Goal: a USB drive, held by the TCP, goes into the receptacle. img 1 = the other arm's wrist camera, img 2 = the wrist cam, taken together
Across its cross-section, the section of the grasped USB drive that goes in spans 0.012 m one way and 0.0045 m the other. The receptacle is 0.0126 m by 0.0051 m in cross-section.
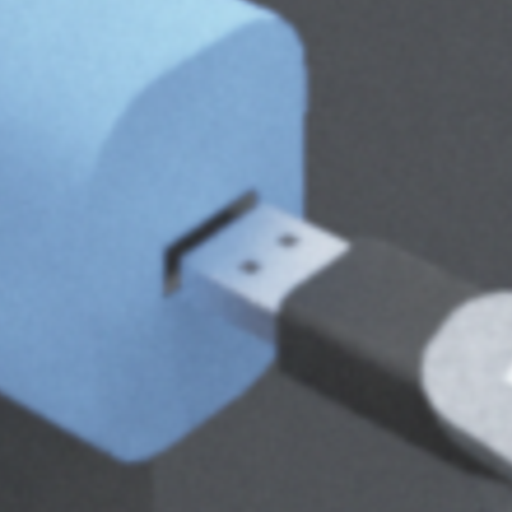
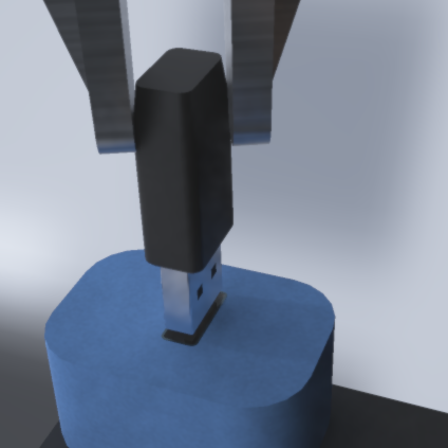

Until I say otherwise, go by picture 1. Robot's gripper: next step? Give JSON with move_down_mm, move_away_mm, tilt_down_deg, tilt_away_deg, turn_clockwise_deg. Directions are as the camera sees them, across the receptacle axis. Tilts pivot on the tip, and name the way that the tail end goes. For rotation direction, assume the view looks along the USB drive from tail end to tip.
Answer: {"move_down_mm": -0.1, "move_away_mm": 0.0, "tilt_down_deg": 0, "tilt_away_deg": 0, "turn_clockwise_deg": 0}
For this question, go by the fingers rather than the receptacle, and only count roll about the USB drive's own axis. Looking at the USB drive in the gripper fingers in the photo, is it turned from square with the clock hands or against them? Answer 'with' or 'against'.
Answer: with
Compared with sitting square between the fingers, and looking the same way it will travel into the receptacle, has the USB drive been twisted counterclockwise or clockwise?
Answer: clockwise
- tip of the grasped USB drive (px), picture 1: (222, 249)
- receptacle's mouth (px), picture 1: (210, 241)
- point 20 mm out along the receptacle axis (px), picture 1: (379, 330)
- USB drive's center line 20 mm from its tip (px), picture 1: (391, 338)
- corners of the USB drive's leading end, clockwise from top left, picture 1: (178, 258), (264, 200), (264, 240), (179, 298)
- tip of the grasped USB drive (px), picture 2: (194, 307)
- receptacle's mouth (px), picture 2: (195, 315)
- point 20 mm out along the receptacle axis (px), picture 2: (188, 205)
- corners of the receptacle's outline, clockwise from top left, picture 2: (195, 287), (225, 294), (194, 345), (162, 337)
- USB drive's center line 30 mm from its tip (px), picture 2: (183, 133)
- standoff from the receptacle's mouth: 1.5 mm
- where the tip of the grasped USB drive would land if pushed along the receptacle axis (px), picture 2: (195, 315)
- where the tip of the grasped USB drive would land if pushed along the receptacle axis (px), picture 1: (209, 242)
